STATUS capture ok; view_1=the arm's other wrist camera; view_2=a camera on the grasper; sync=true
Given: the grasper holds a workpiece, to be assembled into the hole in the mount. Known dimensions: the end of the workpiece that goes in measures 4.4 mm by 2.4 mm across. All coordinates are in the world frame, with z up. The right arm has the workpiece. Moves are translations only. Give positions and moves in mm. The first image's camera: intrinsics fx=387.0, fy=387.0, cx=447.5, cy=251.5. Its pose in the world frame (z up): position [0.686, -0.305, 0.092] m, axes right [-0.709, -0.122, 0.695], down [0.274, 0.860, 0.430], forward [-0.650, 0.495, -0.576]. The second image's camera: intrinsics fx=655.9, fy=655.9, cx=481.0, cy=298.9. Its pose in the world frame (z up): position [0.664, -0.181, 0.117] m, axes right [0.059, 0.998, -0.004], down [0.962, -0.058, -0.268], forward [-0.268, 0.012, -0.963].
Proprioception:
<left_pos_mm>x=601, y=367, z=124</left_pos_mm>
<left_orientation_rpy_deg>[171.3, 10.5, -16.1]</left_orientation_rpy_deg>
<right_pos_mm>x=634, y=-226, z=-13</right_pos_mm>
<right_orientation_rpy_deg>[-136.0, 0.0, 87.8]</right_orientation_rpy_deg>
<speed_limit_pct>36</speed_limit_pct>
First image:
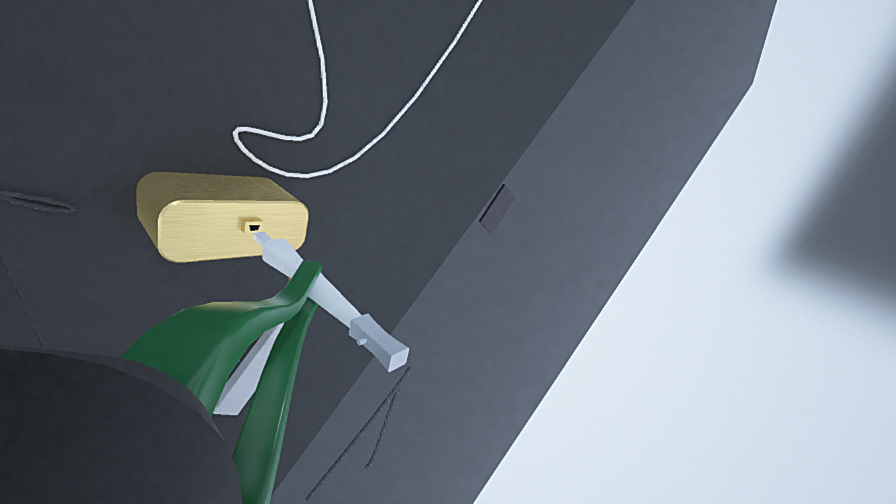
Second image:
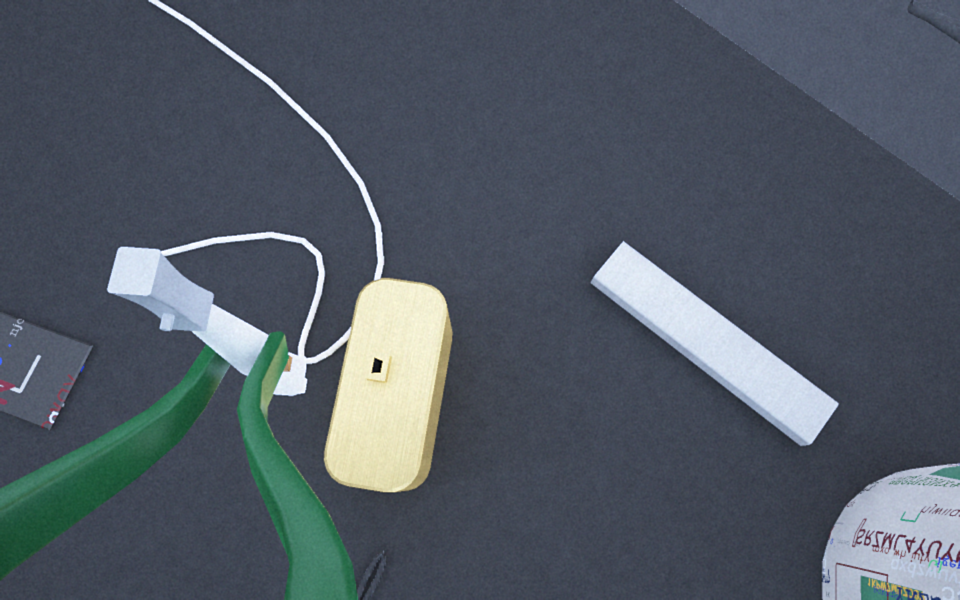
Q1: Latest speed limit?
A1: 36%
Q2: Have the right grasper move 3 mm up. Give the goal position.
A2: x=634, y=-226, z=-10
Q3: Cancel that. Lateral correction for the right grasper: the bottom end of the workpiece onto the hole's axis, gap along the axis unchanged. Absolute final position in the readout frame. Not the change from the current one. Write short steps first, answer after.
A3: Now at x=634, y=-226, z=-13
Move by x=-10, y=14, z=0
x: 634 - 10 = 624
y: -226 + 14 = -212
z: -13 + 0 = -13
Answer: x=624, y=-212, z=-13
